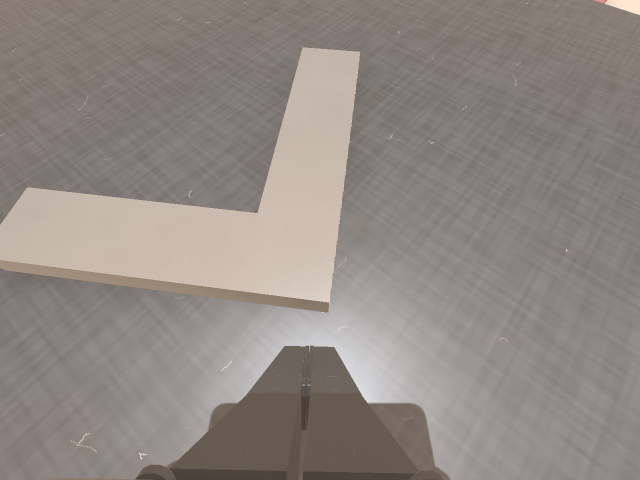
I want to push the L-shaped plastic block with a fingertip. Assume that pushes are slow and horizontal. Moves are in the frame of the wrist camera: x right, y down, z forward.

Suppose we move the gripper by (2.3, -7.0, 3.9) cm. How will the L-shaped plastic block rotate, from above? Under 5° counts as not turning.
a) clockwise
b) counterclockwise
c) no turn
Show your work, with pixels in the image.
The push goes from (309, 364) to (366, 163).
In the image, it goes mostly up.
The center of mass is at (246, 185).
The push's line passes right of the center of mass.
Pushing up, right of the center of mass, turns it counterclockwise.
Answer: b

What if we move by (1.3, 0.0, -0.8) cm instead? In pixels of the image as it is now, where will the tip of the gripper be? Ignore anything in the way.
(355, 376)
